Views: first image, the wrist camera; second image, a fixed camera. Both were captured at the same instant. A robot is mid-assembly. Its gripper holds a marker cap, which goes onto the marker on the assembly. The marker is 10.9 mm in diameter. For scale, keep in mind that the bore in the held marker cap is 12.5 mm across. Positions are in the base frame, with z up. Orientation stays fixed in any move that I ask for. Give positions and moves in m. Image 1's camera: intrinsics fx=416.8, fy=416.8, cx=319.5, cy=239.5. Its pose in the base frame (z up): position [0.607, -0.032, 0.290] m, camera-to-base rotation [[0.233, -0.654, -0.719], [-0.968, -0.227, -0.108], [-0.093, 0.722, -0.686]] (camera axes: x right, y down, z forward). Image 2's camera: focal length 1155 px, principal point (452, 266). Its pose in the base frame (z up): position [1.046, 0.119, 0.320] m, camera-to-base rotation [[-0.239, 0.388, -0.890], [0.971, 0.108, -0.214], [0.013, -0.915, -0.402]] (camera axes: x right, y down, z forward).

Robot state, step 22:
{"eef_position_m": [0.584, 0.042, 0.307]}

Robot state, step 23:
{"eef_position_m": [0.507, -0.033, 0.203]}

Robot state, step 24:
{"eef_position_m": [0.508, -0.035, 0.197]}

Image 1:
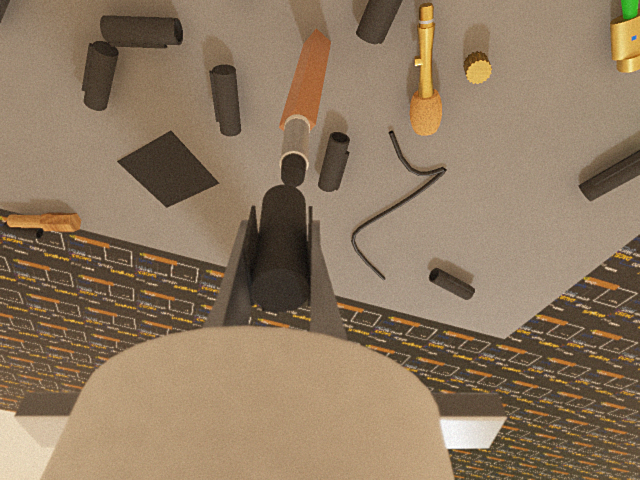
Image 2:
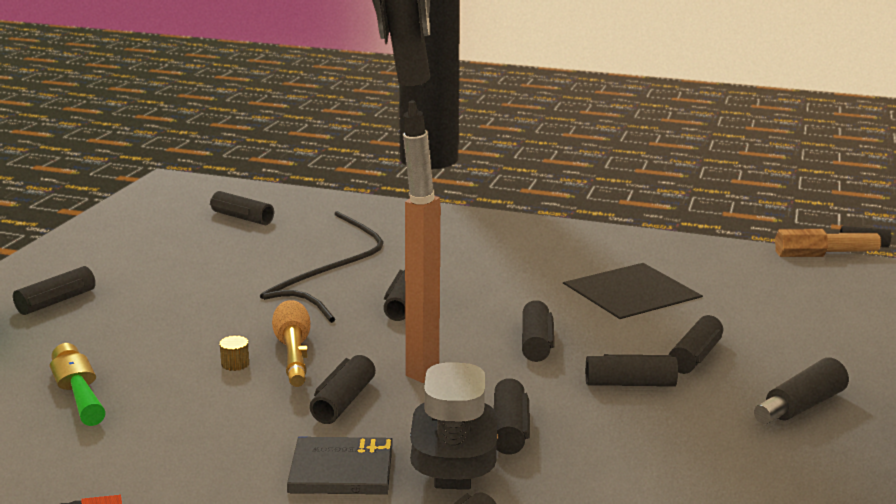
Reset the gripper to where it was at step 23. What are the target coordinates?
[0.507, -0.033, 0.203]

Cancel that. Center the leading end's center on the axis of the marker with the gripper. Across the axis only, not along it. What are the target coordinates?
[0.509, -0.037, 0.197]
